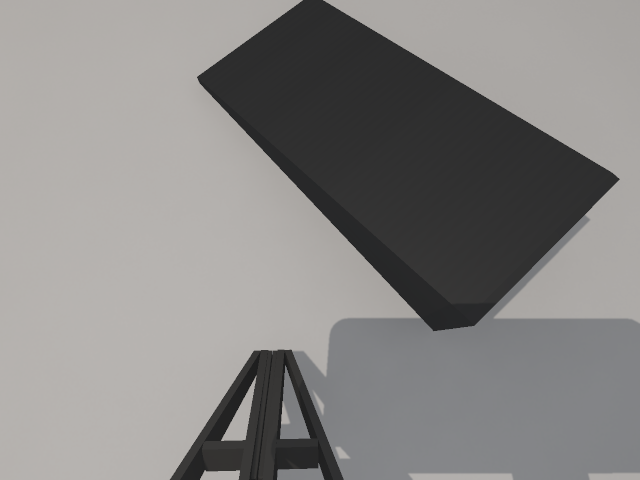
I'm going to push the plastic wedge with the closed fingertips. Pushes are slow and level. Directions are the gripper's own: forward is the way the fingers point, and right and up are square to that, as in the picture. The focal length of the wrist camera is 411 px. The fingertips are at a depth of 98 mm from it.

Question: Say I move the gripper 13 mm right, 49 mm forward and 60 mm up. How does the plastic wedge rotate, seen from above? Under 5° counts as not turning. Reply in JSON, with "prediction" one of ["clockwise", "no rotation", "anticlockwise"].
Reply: {"prediction": "clockwise"}

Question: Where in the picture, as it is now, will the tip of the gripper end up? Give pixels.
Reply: [322, 73]

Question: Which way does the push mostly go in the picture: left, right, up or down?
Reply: up
